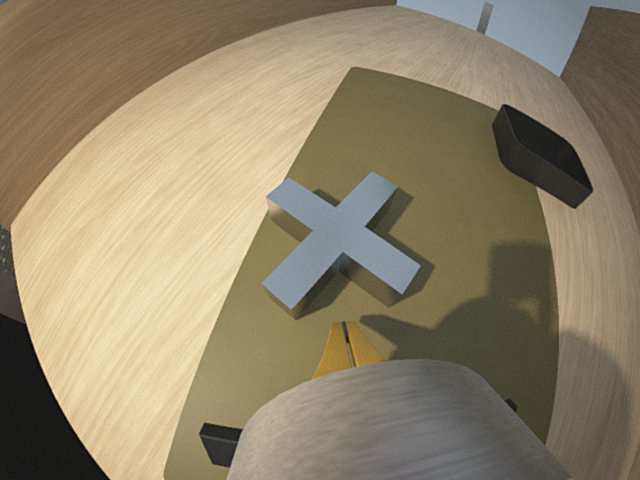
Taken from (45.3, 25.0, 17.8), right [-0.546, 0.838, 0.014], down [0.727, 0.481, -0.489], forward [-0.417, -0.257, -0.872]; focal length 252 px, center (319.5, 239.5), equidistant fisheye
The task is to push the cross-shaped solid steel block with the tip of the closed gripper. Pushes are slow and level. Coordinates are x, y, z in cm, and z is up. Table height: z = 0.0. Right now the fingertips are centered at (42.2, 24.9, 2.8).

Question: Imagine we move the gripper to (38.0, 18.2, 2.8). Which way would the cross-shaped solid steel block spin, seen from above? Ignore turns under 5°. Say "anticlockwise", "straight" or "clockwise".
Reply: clockwise
